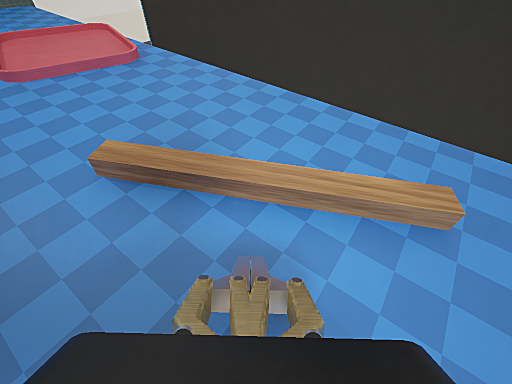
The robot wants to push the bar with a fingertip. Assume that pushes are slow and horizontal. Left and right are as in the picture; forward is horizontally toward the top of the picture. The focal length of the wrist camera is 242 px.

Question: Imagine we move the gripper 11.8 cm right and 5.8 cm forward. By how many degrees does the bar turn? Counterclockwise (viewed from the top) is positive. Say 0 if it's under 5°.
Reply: 8

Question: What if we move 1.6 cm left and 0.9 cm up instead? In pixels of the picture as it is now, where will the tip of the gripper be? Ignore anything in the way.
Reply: (221, 256)
